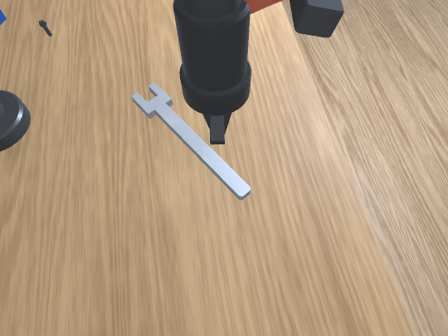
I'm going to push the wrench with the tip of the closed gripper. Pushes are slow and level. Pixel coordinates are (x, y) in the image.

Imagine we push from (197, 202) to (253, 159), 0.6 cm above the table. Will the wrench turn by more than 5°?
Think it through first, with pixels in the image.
In the image, it goes mostly right.
The center of mass is at (185, 134).
The push's line passes below the center of mass.
Pushing right, below the center of mass, turns it counterclockwise.
Answer: Yes.
